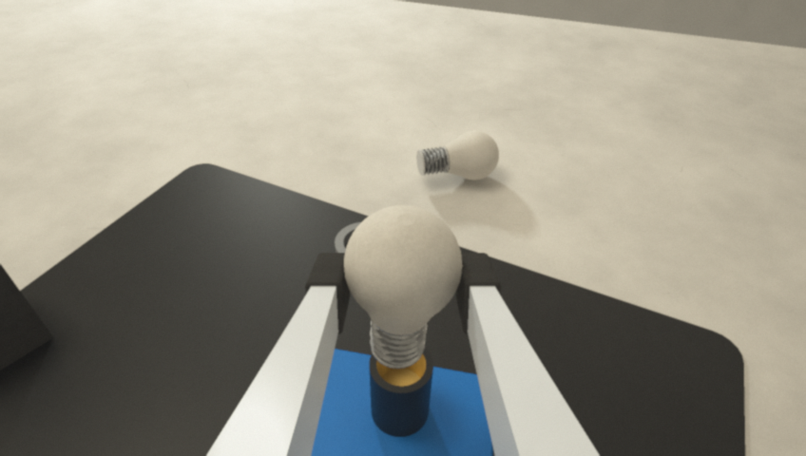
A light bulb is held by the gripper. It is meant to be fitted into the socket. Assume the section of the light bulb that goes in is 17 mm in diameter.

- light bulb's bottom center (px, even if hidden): (397, 346)
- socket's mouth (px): (401, 363)
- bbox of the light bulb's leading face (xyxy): [372, 327, 421, 367]
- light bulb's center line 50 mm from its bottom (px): (405, 225)
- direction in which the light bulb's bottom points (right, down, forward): [-0.05, 0.75, 0.66]
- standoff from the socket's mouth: 28.5 mm
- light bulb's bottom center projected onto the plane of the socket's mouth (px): (396, 395)

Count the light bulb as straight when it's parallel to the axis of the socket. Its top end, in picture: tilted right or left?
right

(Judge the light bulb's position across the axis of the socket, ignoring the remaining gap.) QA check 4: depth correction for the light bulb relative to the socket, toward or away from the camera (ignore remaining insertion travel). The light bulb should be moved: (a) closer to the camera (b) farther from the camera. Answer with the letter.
b

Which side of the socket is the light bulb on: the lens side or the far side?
the lens side

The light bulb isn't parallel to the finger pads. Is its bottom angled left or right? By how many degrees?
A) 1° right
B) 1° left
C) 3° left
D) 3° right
C

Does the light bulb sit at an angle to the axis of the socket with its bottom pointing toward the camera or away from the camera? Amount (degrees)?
toward, 1°
